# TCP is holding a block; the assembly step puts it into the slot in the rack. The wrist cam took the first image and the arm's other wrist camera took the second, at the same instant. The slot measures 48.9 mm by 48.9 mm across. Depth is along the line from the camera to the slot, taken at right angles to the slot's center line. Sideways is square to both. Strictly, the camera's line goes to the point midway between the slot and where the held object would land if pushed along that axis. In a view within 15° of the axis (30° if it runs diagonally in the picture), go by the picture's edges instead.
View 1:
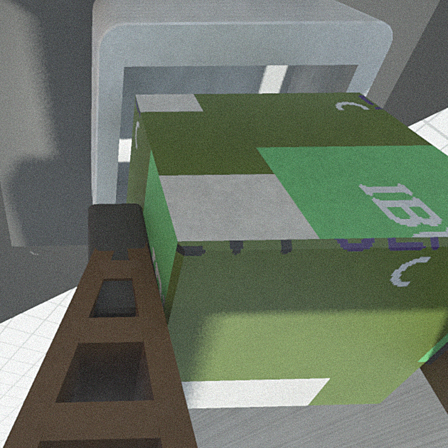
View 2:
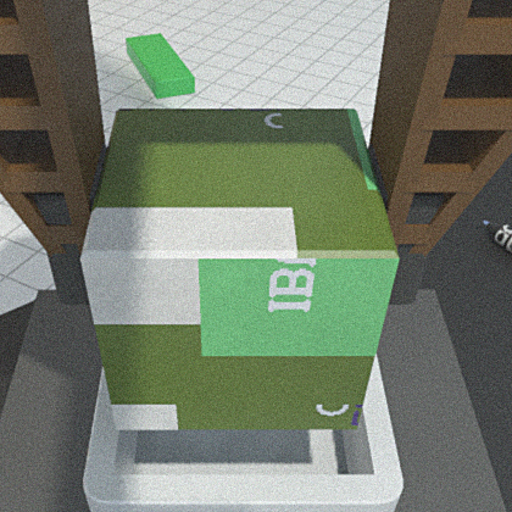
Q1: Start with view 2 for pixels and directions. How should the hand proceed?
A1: It's lined up and straight, so slide it straight in.
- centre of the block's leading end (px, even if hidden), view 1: (222, 179)
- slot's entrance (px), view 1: (217, 161)
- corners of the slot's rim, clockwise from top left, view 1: (124, 66), (358, 64), (283, 230), (113, 232)
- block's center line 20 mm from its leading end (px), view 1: (255, 246)
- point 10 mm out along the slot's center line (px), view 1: (230, 187)
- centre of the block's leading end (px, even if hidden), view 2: (235, 348)
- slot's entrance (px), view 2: (241, 378)
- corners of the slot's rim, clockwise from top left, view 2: (136, 302), (343, 302), (374, 474), (113, 474)
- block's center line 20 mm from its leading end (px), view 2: (236, 268)
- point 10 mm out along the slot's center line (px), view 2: (242, 344)
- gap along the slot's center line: 8 mm
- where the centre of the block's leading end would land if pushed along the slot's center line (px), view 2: (235, 375)
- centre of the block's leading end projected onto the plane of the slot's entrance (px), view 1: (212, 159)
